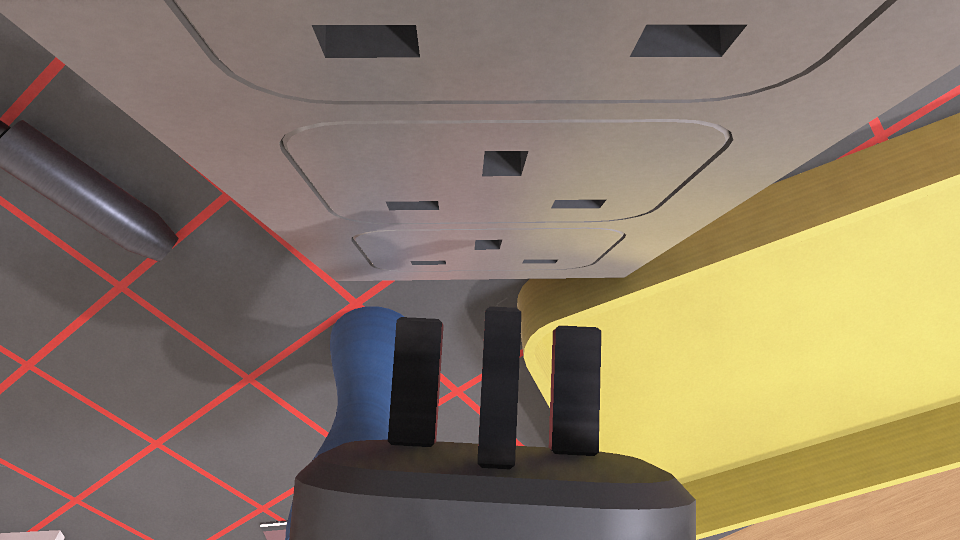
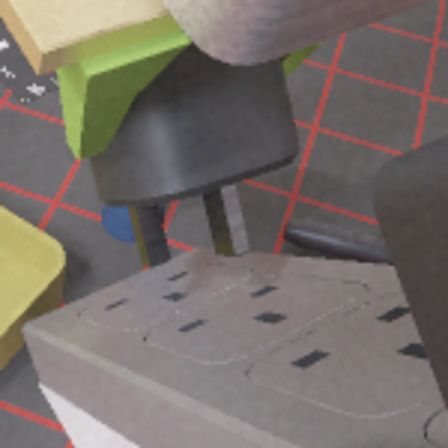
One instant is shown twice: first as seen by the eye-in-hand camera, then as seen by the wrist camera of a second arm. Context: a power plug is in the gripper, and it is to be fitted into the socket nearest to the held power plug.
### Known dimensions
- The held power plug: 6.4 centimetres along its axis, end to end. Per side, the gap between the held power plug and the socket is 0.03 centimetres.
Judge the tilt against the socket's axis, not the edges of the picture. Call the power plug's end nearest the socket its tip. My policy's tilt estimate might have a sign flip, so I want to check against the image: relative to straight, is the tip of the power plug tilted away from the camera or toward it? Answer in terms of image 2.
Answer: The tip is tilted toward the camera.

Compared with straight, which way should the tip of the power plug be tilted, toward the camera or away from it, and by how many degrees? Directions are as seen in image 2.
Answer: Away from the camera, 2°

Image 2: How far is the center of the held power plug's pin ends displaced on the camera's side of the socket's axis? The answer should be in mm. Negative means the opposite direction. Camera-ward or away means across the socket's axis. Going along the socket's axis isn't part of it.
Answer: -6.6

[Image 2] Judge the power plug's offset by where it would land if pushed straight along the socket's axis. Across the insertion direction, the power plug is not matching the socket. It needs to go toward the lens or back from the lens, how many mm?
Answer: Toward the lens, 6.6 mm.

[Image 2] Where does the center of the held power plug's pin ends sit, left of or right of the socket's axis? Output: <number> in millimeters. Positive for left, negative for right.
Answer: 4.1

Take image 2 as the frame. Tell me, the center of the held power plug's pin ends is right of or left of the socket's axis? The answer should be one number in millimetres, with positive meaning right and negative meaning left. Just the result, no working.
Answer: -4.1

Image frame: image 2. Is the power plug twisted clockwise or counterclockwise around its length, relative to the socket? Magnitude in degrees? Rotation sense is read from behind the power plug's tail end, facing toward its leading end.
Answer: Counterclockwise, 2°

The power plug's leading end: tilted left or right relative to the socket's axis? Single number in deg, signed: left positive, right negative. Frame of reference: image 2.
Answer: 3

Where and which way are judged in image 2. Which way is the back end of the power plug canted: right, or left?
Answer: It's canted right.

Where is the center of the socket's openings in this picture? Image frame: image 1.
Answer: (500, 184)

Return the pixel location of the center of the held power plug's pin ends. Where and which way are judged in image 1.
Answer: (500, 316)

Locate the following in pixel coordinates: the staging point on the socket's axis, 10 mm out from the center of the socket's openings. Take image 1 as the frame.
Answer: (501, 267)

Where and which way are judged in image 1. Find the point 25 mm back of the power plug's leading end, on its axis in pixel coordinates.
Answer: (490, 522)

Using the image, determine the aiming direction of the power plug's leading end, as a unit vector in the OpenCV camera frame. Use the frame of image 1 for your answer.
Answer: [0.05, -0.99, 0.16]

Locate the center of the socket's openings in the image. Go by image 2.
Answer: (250, 313)

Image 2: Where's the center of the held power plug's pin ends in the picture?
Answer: (214, 253)

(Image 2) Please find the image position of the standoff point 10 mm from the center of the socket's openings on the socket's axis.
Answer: (239, 274)

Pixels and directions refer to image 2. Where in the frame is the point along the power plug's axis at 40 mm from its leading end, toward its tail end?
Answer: (176, 89)

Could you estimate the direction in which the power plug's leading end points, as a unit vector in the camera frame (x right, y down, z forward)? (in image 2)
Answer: [0.26, 0.95, 0.19]

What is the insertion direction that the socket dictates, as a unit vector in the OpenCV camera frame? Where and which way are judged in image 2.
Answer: [0.32, 0.92, 0.21]

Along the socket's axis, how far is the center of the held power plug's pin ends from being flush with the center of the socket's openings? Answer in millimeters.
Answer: 15.1 mm

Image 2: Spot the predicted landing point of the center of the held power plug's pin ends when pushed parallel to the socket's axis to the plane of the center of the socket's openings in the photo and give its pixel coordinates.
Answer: (231, 309)

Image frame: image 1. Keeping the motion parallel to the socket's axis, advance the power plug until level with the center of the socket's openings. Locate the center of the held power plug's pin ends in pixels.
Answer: (498, 201)

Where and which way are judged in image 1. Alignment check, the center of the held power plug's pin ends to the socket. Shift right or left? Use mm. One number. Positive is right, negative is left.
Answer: 0.3
